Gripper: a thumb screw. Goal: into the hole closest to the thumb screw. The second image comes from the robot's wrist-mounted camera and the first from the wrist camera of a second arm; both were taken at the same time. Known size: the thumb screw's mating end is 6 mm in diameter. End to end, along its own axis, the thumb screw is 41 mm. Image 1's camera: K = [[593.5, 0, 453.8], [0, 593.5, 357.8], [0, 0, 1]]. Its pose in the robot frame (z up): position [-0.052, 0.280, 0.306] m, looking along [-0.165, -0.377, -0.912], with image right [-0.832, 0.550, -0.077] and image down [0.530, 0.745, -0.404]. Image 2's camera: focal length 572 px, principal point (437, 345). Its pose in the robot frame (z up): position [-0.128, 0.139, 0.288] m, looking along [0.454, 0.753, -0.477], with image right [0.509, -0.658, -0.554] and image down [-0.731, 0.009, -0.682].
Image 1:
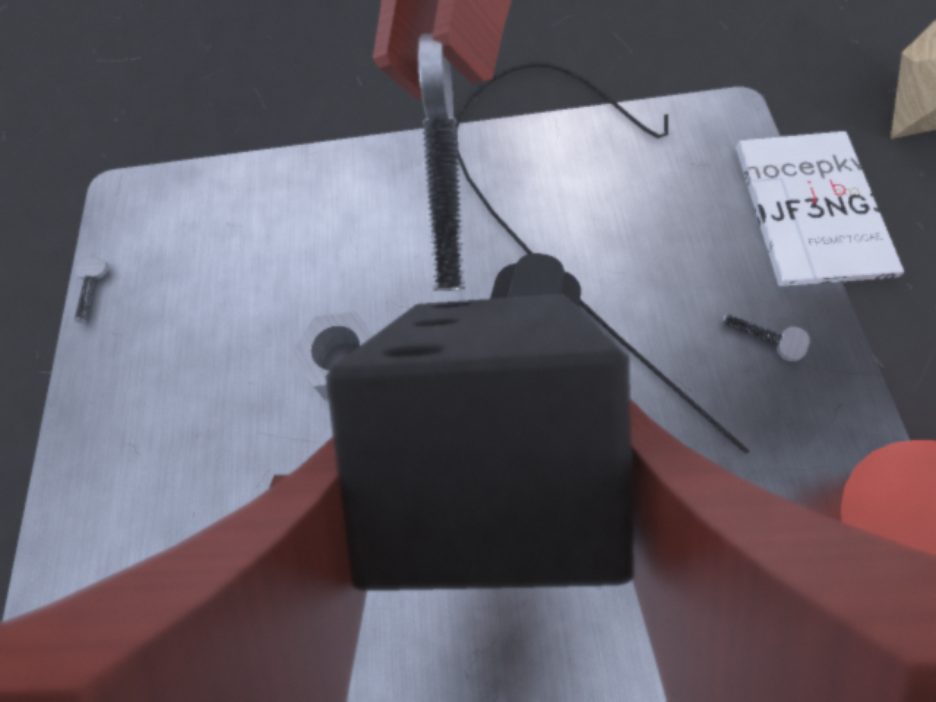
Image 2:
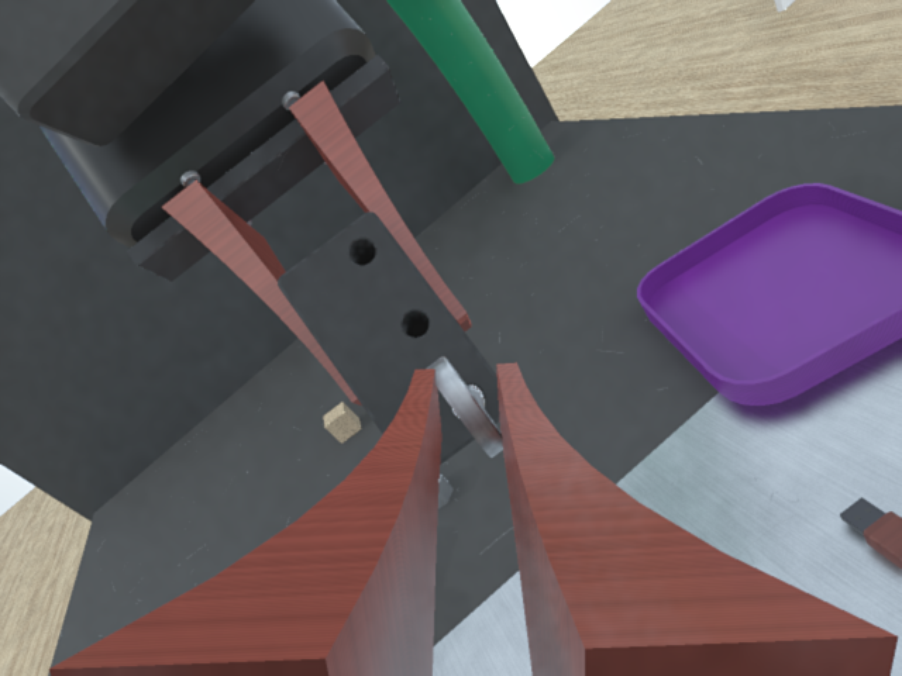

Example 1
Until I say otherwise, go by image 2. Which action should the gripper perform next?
Swing the thumb screw's back end 2° up in the image, pivoting on its leading end. Then guide it straight in.
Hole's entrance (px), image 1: (450, 305)
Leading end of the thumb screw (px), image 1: (449, 289)
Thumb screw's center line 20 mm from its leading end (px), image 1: (442, 173)
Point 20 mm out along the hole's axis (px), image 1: (441, 189)
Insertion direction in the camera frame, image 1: [0.08, 0.98, 0.19]
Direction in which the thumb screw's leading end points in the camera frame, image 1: [0.06, 0.99, 0.16]
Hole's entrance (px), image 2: (470, 398)
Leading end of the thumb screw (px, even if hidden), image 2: (470, 398)
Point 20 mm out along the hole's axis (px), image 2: (469, 399)
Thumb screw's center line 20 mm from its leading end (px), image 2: (468, 402)
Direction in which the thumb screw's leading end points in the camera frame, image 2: [0.07, 0.06, 1.00]
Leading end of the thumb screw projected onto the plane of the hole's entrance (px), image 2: (470, 398)
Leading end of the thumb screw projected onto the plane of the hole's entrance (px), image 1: (450, 305)
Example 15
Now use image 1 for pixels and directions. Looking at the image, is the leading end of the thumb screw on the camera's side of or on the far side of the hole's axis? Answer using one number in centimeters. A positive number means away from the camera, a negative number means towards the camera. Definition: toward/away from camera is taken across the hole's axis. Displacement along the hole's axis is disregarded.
-0.02
